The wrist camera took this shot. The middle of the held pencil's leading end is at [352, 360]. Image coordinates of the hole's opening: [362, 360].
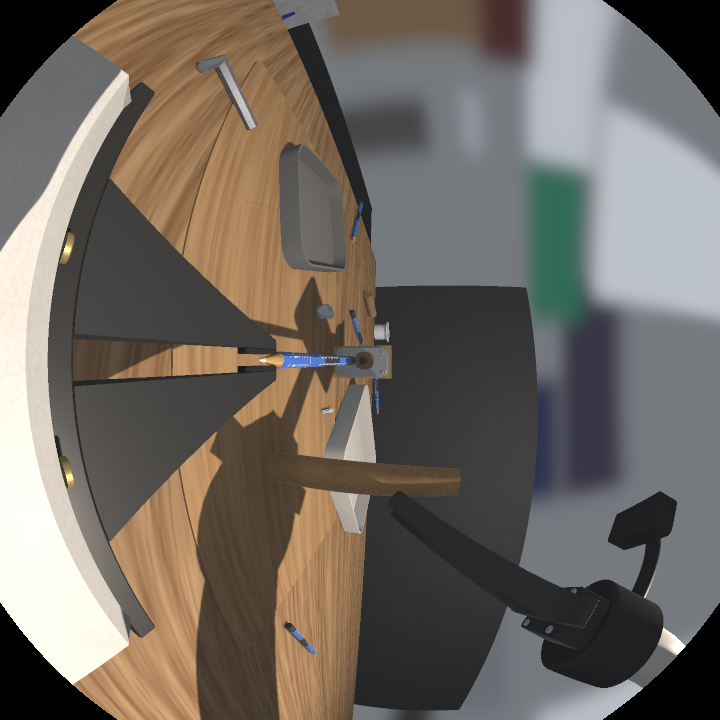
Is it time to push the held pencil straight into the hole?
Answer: Yes. It's lined up and straight, so guide it straight in.

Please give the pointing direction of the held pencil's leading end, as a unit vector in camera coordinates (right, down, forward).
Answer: [0.22, 0.00, 0.98]

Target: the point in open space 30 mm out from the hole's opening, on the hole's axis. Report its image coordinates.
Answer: [356, 360]

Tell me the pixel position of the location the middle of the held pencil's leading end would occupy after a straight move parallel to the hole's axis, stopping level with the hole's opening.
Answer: [362, 360]

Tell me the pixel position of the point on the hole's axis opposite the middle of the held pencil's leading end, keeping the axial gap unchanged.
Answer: [352, 360]
